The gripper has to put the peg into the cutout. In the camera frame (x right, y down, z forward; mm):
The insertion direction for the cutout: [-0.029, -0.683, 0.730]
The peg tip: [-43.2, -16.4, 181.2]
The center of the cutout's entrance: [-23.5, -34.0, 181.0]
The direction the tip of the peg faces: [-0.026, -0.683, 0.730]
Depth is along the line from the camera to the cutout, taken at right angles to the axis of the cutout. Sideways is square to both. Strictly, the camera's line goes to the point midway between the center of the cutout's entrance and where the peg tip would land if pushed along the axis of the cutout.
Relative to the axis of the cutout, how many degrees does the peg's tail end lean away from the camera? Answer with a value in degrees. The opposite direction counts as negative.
0
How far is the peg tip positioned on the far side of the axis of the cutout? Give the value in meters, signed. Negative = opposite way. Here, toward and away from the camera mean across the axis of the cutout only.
0.018
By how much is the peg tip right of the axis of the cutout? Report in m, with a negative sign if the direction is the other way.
-0.016
